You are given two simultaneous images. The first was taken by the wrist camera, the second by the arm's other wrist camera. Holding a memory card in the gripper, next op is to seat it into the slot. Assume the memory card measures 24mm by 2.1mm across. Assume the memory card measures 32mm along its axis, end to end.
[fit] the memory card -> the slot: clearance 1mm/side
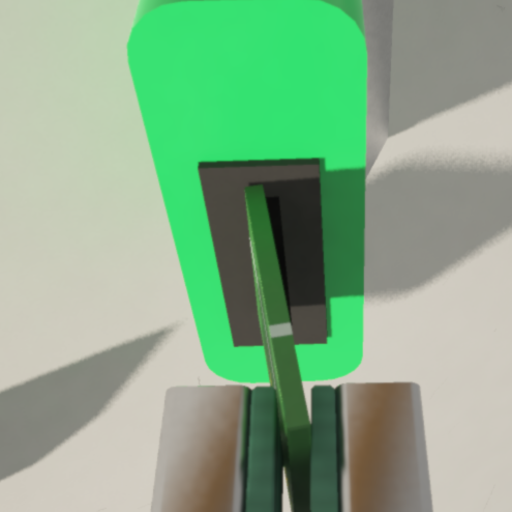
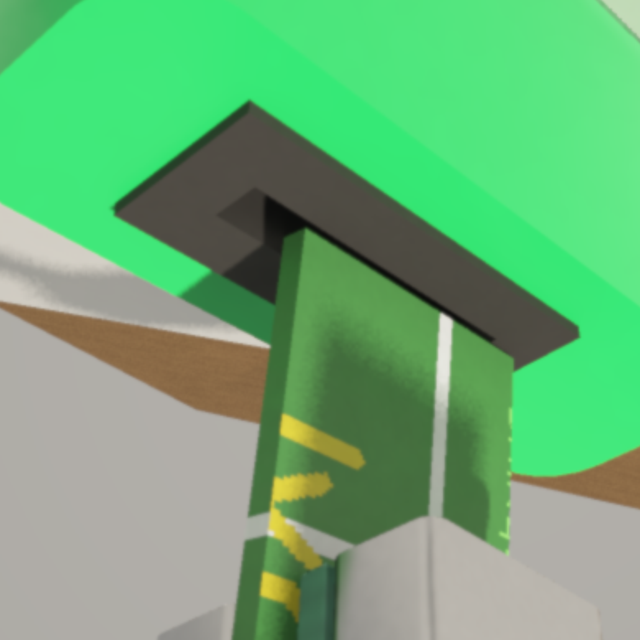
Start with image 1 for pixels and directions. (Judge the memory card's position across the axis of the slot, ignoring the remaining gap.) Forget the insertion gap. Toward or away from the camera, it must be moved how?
Away from the camera
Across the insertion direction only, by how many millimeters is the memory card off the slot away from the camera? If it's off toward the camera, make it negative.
-3 mm
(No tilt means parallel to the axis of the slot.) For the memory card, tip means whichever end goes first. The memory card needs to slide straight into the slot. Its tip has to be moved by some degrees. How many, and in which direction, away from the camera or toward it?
2.4 degrees, toward the camera.
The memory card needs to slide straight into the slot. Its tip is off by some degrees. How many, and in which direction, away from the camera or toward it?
2.4 degrees, away from the camera.
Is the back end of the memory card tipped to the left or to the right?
right
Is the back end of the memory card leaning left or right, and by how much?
Right, 9.7°
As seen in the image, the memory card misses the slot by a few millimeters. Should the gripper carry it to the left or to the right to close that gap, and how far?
To the right, 1 mm
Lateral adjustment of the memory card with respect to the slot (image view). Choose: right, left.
Right
